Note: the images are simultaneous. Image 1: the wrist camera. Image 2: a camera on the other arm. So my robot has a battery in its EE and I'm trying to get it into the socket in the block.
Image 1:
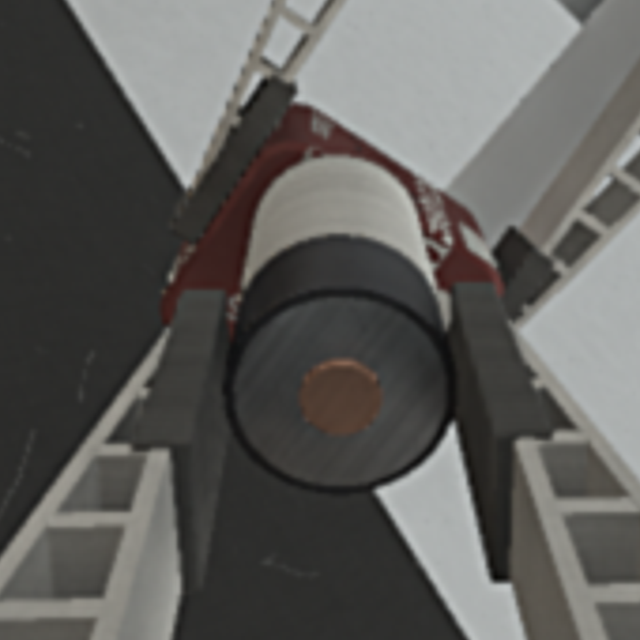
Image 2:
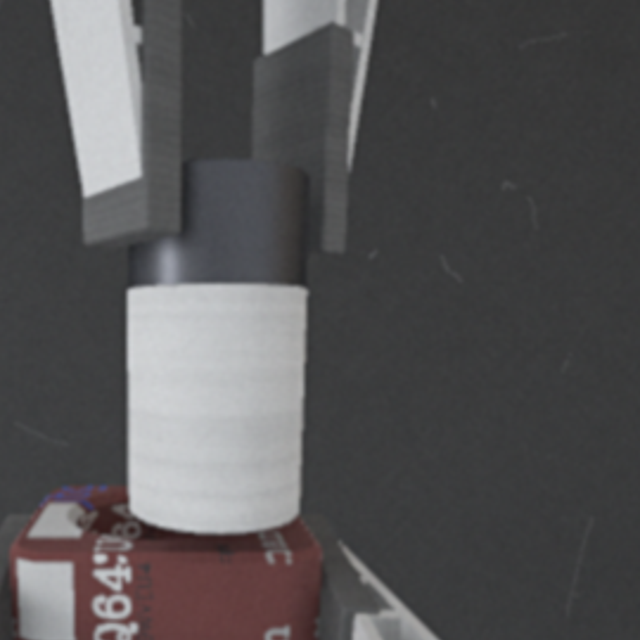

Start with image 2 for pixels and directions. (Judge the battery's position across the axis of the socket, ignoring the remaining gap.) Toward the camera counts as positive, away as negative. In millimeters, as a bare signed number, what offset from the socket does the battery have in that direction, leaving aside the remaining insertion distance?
16
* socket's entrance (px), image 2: [152, 511]
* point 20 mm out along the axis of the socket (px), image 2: [152, 424]
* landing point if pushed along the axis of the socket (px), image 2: [213, 536]
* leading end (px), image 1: [336, 234]
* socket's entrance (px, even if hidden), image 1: [339, 315]
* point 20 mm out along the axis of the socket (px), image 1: [340, 361]
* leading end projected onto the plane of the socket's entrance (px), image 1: [336, 223]
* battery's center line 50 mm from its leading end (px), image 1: [339, 356]
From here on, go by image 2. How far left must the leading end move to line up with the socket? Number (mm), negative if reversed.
13
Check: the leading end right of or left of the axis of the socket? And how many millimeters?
right, 13 mm
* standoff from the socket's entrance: 6 mm
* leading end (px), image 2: [213, 506]
